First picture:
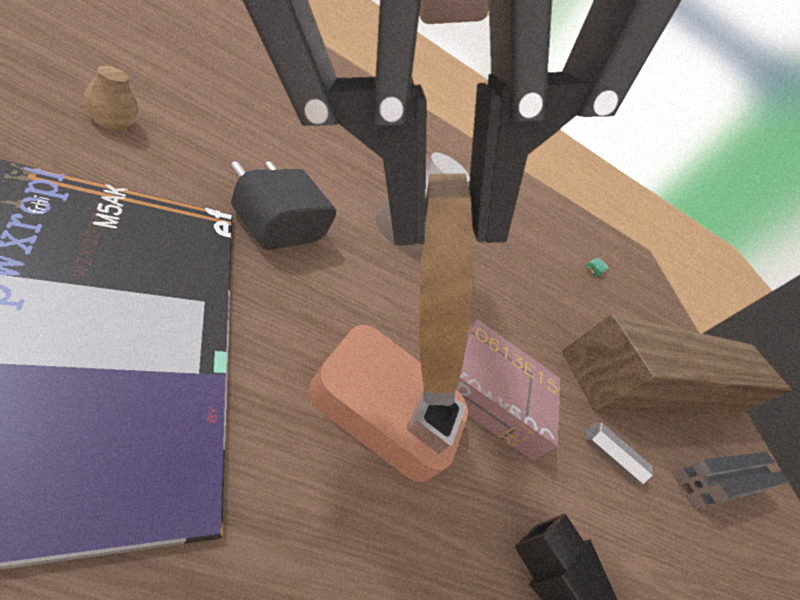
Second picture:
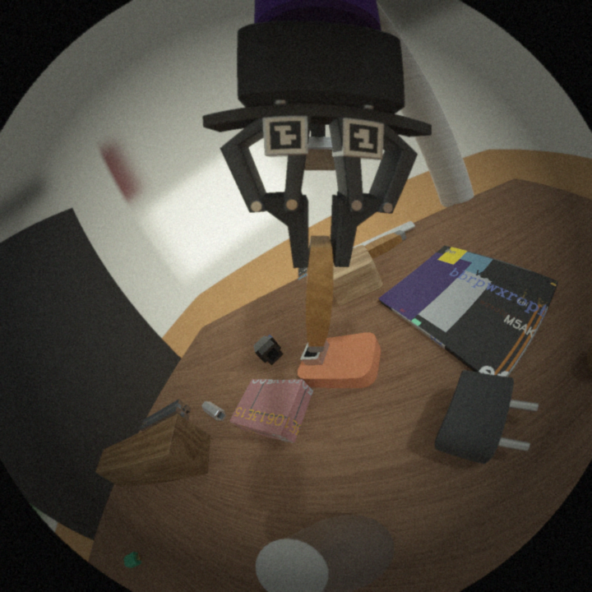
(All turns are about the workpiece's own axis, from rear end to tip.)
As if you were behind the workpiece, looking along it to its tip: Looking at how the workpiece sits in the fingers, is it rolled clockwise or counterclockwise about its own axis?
Clockwise
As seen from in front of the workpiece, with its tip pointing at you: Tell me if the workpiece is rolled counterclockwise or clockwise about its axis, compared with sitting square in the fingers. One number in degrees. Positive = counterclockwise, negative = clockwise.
5
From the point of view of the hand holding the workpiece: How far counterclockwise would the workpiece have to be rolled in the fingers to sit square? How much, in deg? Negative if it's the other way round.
5
